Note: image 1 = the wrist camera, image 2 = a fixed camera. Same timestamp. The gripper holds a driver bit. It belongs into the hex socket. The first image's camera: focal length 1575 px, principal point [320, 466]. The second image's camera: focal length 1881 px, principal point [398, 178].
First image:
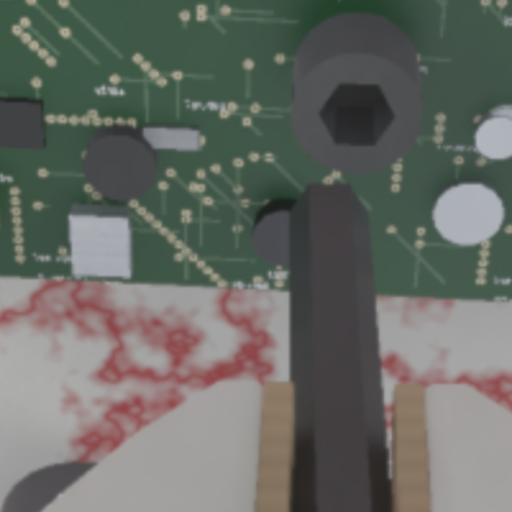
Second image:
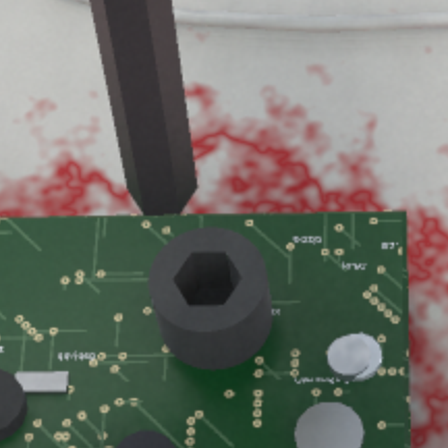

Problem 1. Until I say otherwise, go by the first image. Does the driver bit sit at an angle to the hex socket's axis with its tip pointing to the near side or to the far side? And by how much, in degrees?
Far side, 1°
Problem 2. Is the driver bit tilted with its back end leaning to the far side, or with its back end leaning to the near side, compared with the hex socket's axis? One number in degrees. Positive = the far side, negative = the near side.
-1
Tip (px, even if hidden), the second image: [163, 191]
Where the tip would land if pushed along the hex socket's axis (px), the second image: [183, 279]
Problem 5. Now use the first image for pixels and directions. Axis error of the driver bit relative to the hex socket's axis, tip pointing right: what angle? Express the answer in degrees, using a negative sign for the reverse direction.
-2
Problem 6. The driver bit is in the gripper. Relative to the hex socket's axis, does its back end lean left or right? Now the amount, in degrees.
Right, 2°
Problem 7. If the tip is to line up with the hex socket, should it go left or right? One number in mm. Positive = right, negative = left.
2.6
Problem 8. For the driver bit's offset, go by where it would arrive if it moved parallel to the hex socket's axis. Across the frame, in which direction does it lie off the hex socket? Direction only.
left
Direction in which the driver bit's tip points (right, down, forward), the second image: [-0.02, 0.53, 0.85]
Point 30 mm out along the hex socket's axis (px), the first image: [358, 281]
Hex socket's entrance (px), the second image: [207, 278]
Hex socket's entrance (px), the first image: [356, 115]
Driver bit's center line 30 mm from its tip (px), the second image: [132, 9]
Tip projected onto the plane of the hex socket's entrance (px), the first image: [330, 113]
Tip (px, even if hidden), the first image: [328, 211]
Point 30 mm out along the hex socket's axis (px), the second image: [175, 130]
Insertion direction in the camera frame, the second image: [0.01, 0.52, 0.86]
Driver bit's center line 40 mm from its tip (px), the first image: [341, 498]
